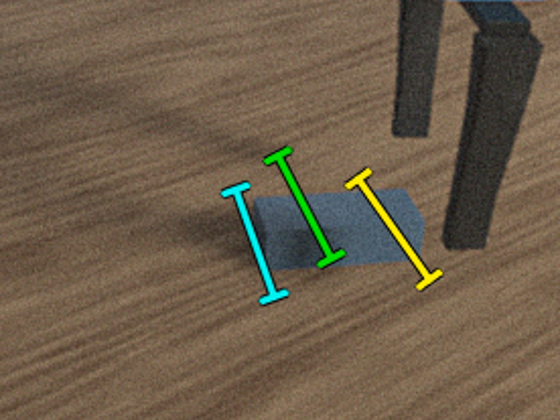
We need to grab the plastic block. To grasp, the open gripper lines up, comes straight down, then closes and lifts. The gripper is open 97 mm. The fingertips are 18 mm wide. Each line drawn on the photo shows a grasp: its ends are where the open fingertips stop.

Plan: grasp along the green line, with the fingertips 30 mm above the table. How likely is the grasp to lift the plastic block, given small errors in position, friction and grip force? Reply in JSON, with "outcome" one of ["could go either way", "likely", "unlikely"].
{"outcome": "unlikely"}
